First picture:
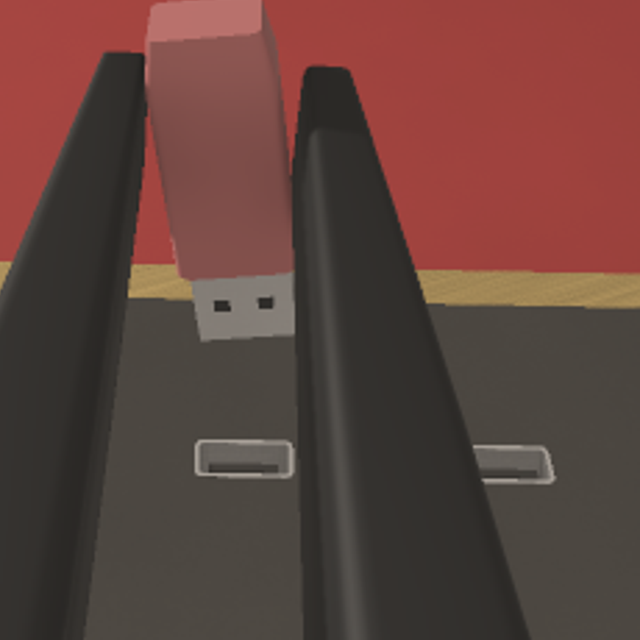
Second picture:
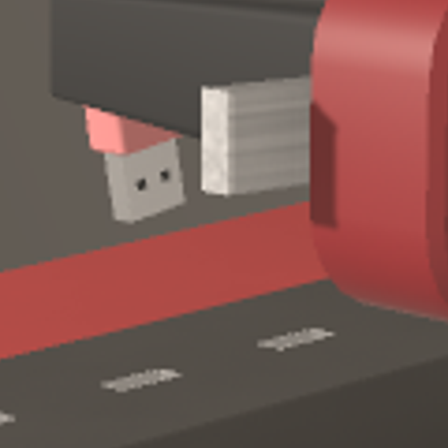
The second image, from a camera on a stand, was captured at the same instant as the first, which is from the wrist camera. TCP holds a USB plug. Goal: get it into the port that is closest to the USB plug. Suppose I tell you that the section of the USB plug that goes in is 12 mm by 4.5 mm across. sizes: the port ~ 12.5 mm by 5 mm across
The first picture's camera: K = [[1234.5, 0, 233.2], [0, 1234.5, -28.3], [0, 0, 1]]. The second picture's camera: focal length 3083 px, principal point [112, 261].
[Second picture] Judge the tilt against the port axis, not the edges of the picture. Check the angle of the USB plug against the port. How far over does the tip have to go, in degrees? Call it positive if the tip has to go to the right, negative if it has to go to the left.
-6°
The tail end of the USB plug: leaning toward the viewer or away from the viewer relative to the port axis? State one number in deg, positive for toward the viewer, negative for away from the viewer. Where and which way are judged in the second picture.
4
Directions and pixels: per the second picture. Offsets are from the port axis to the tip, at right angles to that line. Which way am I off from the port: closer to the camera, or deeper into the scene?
Closer to the camera.
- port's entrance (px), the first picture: [243, 458]
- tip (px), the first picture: [249, 325]
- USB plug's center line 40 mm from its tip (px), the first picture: [210, 54]
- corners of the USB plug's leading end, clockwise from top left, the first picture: [201, 315], [297, 308], [298, 335], [200, 342]
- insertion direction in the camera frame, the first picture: [-0.01, 0.87, 0.50]
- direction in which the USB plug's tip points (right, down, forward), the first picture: [0.11, 0.87, 0.48]
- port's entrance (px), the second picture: [141, 379]
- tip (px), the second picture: [150, 211]
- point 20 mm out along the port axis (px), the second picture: [135, 264]
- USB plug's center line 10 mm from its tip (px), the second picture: [141, 153]
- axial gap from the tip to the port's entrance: 29 mm
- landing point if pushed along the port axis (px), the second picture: [158, 383]
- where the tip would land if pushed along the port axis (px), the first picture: [246, 483]
